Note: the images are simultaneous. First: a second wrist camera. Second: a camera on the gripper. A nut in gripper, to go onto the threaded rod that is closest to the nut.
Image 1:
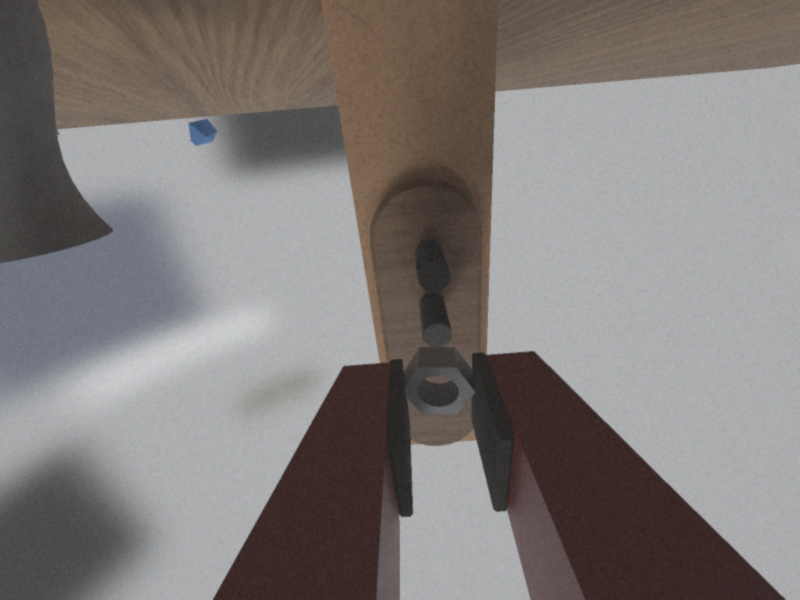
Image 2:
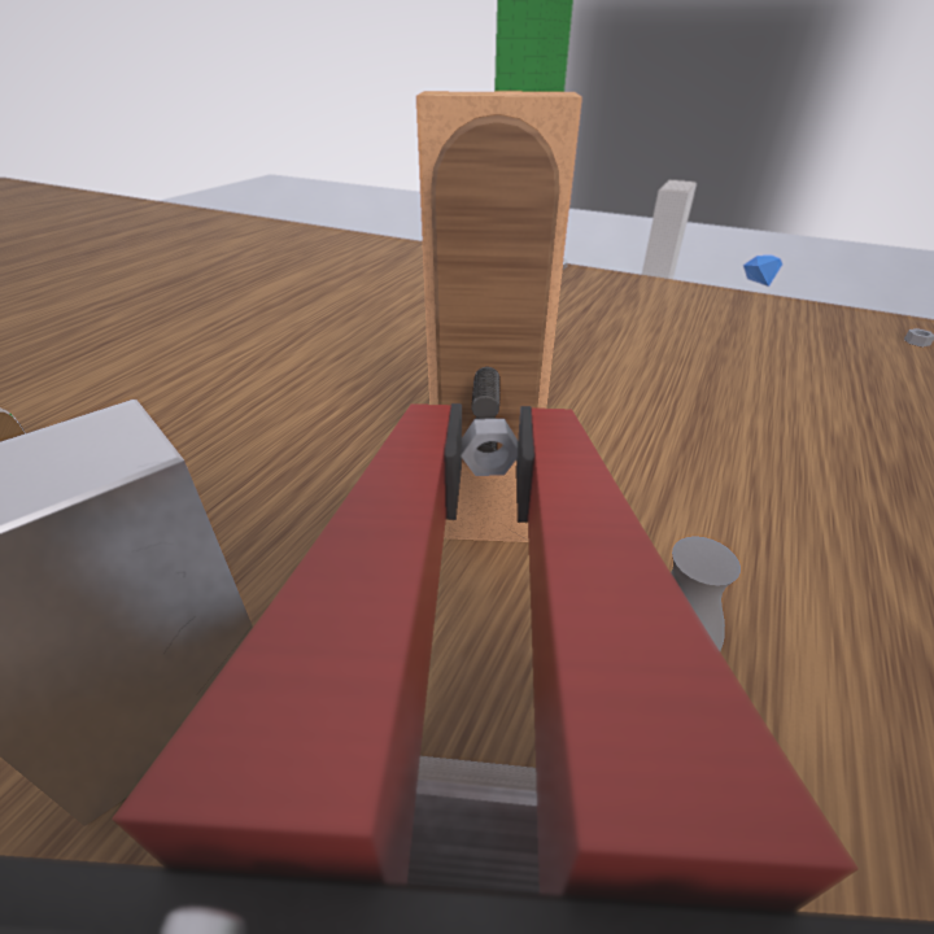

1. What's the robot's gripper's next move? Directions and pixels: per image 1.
Swing the nut's rear end 6° right, pivoting on its leading end. Shift the nut 1 mm right and 1 mm to the far side. Then guide it straight on.
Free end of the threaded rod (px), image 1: (437, 335)
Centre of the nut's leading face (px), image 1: (438, 369)
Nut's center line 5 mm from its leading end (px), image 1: (437, 391)
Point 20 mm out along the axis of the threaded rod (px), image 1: (451, 417)
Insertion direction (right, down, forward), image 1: [0.00, -0.47, 0.88]
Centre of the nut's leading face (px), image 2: (488, 439)
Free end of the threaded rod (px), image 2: (485, 408)
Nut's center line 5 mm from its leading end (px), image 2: (490, 454)
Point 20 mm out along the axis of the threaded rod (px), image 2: (482, 468)
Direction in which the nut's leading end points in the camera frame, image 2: [-0.05, -0.60, 0.80]
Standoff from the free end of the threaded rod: 10 mm
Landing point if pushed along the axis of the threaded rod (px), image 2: (489, 410)
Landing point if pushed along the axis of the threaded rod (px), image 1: (432, 333)
